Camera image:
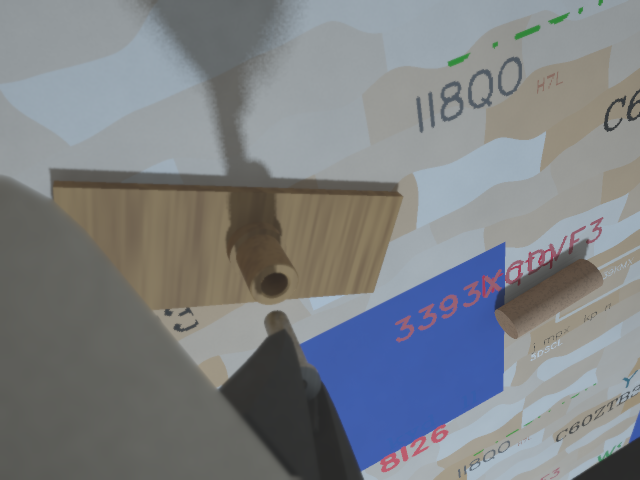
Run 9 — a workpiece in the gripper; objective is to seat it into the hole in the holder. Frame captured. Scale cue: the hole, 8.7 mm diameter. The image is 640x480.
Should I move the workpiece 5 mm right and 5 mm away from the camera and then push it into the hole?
Not yet. That move goes the wrong way. Tilt the workpiece's tail end 17° away from the camera, pivoting on its leading end. Move the workpiece 5 mm right and 5 mm toward the camera. Then guide it straight in.

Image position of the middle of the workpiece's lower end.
(276, 321)

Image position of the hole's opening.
(275, 285)

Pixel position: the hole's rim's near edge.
(270, 275)

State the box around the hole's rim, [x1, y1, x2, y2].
[261, 273, 288, 296]

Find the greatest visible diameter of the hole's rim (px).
29

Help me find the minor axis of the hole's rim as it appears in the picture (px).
22

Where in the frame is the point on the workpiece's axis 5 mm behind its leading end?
(279, 329)

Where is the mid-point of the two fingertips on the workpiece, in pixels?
(296, 360)

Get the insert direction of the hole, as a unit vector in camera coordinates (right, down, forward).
[-0.38, -0.50, 0.78]

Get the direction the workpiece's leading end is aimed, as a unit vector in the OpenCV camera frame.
[-0.25, -0.27, 0.93]

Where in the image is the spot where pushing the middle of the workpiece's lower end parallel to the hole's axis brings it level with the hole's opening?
(267, 304)

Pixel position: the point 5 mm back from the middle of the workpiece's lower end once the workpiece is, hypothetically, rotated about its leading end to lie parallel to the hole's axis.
(281, 332)
